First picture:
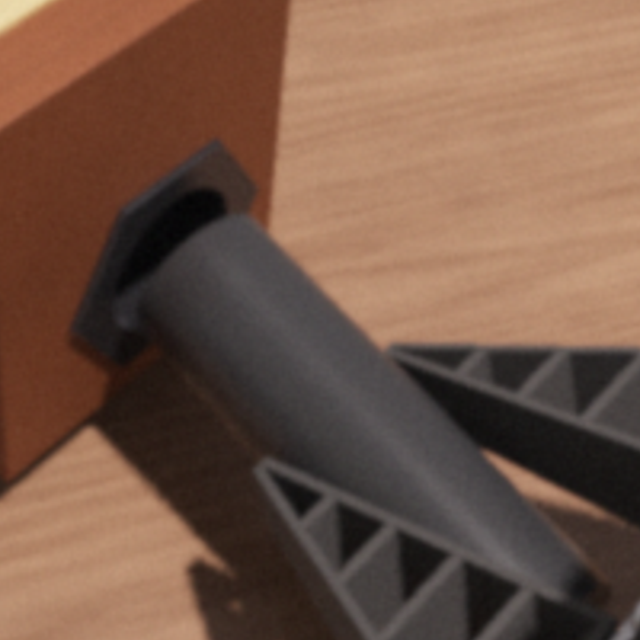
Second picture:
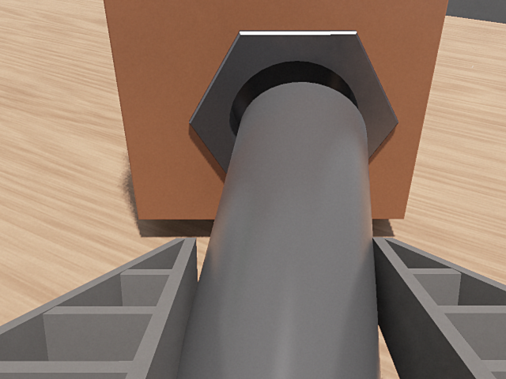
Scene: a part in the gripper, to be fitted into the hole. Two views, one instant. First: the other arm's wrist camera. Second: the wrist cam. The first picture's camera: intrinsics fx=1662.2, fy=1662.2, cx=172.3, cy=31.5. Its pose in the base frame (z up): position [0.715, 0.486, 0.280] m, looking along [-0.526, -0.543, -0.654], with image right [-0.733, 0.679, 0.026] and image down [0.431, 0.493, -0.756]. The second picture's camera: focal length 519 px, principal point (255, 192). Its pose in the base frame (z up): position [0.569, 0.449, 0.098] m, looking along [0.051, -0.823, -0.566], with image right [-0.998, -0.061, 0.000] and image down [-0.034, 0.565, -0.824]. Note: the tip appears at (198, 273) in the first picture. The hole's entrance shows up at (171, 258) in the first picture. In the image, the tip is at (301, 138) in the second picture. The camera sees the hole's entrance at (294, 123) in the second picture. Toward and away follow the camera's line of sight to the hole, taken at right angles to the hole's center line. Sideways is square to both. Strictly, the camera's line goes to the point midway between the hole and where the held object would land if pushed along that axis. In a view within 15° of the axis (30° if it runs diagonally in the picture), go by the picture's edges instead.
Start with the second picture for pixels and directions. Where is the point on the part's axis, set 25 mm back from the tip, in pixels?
(294, 210)
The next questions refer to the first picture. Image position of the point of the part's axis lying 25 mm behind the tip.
(284, 366)
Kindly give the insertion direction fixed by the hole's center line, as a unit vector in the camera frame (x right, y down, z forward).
[-0.72, -0.46, 0.51]
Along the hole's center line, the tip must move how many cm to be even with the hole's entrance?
0.56 cm
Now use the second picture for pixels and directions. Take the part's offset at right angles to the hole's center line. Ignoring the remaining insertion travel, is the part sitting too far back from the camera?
Yes.
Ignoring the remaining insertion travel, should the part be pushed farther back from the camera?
No.
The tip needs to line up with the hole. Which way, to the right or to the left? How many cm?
0.13 cm left
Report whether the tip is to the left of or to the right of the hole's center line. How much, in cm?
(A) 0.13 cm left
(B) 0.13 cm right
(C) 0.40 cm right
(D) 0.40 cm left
B
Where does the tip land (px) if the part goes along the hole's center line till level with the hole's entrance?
(300, 127)
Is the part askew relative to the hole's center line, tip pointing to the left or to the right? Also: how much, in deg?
8.5° right
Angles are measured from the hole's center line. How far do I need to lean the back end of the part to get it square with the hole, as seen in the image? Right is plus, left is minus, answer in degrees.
8.5°
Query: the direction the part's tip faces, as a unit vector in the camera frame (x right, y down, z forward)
[0.13, -0.66, 0.74]
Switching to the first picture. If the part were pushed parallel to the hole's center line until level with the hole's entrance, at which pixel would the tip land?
(177, 258)
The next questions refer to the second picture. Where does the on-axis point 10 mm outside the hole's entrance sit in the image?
(296, 143)
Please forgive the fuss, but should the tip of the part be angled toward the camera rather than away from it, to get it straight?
No
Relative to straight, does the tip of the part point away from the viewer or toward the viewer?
toward
